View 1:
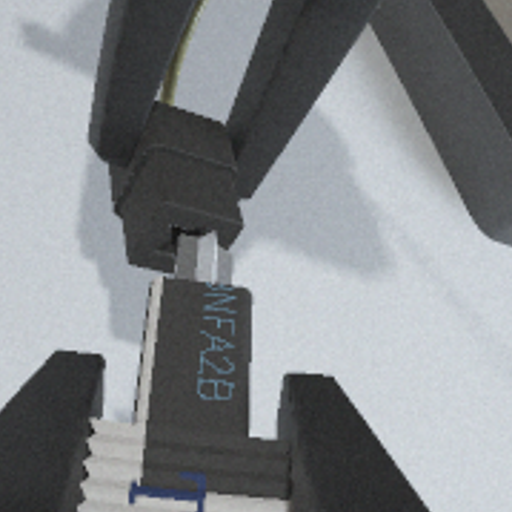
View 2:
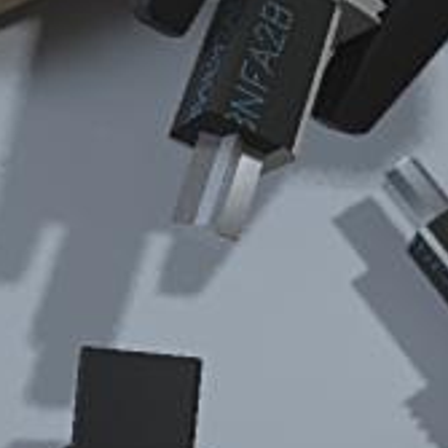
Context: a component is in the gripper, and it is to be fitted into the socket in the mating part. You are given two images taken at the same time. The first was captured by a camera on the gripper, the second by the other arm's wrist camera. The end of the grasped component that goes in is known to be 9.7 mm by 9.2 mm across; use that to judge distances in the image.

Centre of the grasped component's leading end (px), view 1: (202,249)
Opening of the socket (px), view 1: (185,245)
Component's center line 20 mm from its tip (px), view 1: (194,346)
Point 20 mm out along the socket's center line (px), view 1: (202,326)
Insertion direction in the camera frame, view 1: [-0.25, -0.74, 0.62]
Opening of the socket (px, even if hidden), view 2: (140,355)
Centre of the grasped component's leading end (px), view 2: (202,234)
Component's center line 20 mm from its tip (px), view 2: (243,111)
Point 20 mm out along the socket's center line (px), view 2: (155,226)
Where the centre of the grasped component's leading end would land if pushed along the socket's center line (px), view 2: (190,353)
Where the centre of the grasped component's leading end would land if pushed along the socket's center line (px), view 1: (188,183)
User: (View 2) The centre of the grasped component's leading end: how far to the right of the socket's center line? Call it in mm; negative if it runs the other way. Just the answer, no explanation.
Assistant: 7
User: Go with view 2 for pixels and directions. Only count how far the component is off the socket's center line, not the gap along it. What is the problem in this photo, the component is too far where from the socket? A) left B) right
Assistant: B
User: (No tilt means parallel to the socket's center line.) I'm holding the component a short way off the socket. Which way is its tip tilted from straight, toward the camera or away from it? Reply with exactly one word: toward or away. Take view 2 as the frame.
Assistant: toward
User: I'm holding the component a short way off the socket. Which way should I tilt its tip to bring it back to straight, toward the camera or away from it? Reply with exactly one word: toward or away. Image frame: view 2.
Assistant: away
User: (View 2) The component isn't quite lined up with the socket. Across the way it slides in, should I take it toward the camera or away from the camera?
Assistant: away
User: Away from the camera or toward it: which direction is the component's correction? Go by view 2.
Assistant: Away from the camera.
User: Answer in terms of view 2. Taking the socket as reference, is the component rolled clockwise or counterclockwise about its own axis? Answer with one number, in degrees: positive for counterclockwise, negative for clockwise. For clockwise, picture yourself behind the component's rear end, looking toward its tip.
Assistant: 20
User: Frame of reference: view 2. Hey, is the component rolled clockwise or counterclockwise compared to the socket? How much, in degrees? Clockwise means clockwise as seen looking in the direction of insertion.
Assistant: Counterclockwise, 20°
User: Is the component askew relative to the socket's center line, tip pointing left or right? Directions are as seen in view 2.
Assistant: Left
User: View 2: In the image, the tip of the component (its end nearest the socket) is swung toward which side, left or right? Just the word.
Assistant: left
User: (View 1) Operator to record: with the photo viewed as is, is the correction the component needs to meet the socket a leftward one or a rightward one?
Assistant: Leftward
